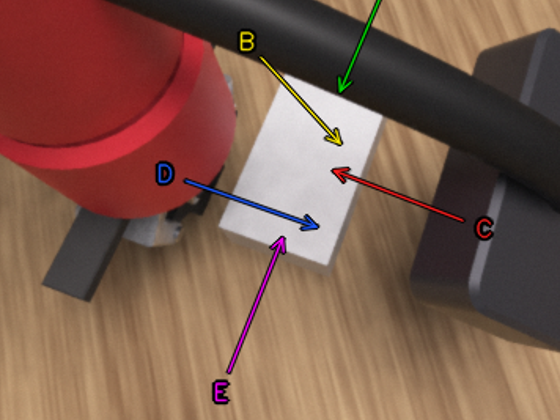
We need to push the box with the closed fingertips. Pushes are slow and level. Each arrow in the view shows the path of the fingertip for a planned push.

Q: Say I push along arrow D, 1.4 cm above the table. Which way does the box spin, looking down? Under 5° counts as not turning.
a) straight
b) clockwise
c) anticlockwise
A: c

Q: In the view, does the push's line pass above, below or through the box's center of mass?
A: Below it

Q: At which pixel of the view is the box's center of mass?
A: [311, 164]

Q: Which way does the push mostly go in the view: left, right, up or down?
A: right

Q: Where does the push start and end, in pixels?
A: From [185, 180] to [316, 226]
